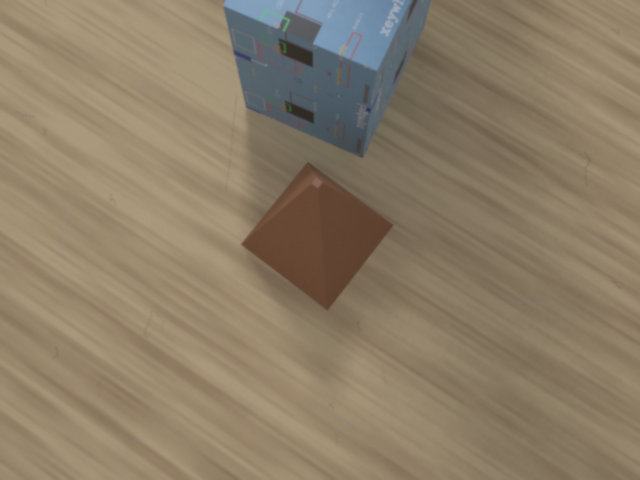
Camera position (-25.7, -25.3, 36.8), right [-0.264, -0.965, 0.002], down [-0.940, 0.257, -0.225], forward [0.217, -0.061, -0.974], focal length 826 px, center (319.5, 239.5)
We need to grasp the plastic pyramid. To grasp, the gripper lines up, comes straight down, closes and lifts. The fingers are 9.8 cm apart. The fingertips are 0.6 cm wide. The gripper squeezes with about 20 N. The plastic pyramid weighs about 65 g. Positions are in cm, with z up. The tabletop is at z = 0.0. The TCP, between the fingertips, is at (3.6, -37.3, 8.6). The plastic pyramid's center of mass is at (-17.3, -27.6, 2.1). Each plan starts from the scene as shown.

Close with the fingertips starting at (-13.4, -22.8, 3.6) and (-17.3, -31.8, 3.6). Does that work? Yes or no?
No

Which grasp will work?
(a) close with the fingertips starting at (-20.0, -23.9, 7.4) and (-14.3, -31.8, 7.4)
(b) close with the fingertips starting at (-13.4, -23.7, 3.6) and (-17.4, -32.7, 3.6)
(a)

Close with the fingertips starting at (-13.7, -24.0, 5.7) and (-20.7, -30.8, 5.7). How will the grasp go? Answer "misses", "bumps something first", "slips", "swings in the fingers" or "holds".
holds
